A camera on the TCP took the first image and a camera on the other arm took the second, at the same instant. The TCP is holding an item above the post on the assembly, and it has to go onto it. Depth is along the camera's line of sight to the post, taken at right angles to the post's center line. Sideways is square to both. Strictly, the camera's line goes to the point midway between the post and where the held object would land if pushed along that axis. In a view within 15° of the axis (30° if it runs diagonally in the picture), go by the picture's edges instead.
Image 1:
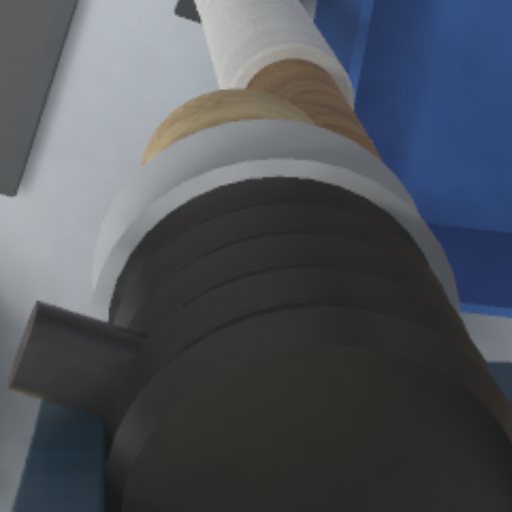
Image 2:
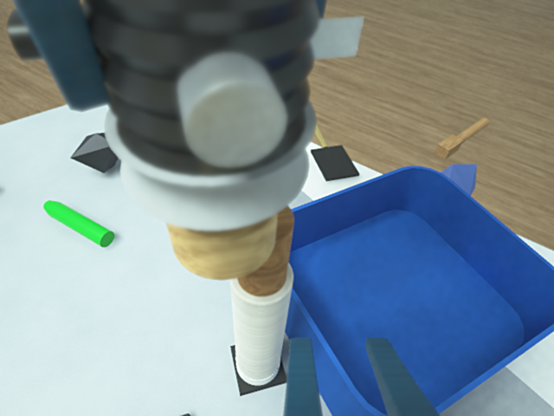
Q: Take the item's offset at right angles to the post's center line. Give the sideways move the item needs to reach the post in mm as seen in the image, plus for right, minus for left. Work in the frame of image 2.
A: +11.6 mm

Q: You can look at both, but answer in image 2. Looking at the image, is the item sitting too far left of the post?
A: Yes

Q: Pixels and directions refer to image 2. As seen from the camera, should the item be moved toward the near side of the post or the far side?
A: far

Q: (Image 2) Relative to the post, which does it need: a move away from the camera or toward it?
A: away

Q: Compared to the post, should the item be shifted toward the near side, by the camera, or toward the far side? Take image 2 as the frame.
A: Toward the far side, 6.7 mm.
